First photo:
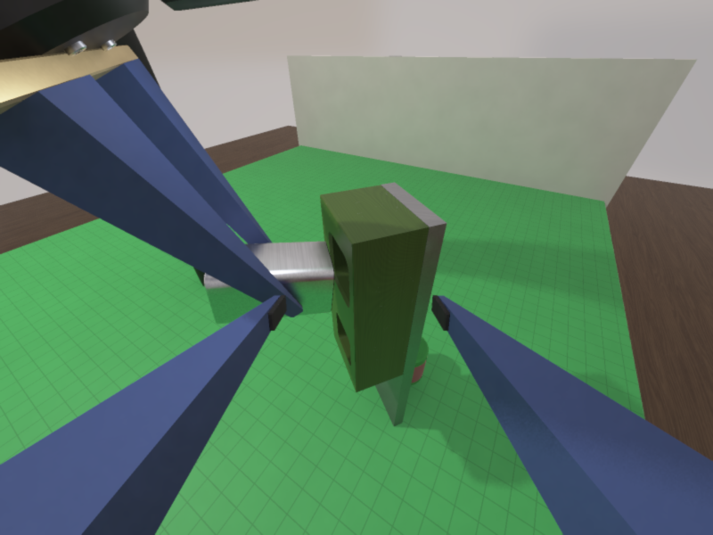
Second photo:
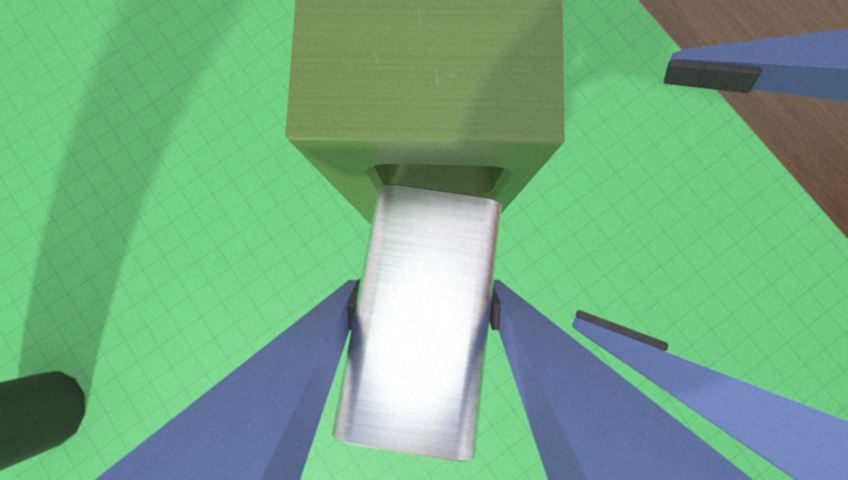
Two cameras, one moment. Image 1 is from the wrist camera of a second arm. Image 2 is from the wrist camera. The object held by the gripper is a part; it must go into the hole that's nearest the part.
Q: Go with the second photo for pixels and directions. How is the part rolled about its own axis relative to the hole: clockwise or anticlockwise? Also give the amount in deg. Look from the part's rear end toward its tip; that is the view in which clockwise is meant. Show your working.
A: Across its tip, its midline runs from (383, 202) to (492, 218)
Matched to the hole, that would run from (383, 203) to (492, 218)
So it's rolled about 2° clockwise
Answer: 2 degrees clockwise
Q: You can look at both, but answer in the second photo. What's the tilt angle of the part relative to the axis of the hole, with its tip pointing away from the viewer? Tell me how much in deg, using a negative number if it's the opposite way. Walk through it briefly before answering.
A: If it were straight, the part would be seen about 79° from end-on
It's seen about 71° from end-on
Its rear end leans 79 - 71 = 8° toward the viewer, so its tip points away from the viewer
Answer: 8
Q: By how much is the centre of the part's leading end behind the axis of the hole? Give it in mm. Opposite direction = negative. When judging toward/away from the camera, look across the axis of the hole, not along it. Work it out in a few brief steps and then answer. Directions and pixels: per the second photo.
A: The second photo: tip at (437, 210), hole at (438, 185)
The first photo: tip at (328, 276), hole at (338, 269)
Let g be the gap along the axis, d the offset away from the second photo's camera, and s the offset to the right in the second photo
s ≈ -0.1 mm
In the second photo it looks 7.9 mm out along the axis: 0.97 g + 0.26 d = 7.9
In the first photo it looks 2.6 mm across the axis (down is positive): 0.77 d + 0.64 s = 2.6
Solving: g = 7.2 mm, d = 3.5 mm
Answer: 3.5
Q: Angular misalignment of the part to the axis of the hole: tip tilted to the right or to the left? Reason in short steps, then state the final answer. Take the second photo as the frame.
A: Tip at (437, 210)
50 mm back along its center line: (413, 377)
If it were straight, that would be at (433, 375)
The difference has a component of 19.7 px to the left
At about 3.44 px/mm, that's 19.7 / 3.44 = 5.7 mm
Its rear end leans asin(5.7 / 50) = 7° that way, so its tip points to the right
Answer: Right
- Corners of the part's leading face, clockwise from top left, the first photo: (325, 238), (335, 272), (331, 314), (323, 279)
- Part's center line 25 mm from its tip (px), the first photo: (287, 279)
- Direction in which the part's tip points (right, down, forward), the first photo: [0.96, -0.06, 0.27]
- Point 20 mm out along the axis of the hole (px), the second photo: (436, 250)
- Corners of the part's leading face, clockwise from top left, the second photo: (377, 181), (503, 199), (483, 233), (387, 219)
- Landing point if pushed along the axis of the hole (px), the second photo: (438, 188)
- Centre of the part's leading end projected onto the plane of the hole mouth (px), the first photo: (339, 273)
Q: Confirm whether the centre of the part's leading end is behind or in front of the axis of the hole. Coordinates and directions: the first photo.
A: Behind
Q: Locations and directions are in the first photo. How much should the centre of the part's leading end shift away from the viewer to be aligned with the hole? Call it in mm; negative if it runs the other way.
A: -2.3
